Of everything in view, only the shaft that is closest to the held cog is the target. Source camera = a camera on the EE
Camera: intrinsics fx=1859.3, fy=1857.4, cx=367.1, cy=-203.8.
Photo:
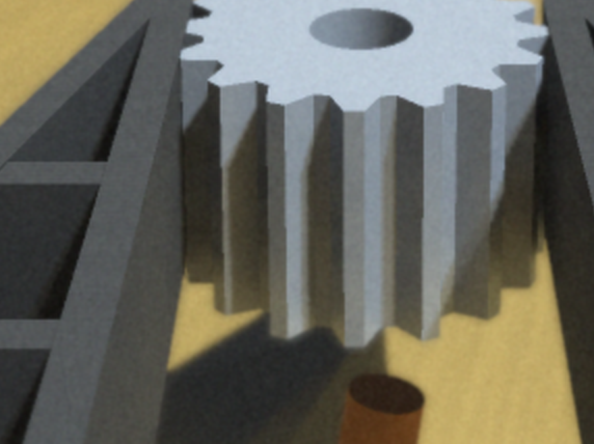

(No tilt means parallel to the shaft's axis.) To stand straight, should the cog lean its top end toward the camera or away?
away
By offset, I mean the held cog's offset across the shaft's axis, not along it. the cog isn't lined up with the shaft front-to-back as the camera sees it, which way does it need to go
forward, toward the camera
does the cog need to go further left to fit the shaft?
no
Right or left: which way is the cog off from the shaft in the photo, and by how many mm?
Left, 3.4 mm
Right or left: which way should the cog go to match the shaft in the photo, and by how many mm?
Right, 3.4 mm
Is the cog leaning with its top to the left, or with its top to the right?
Top to the left
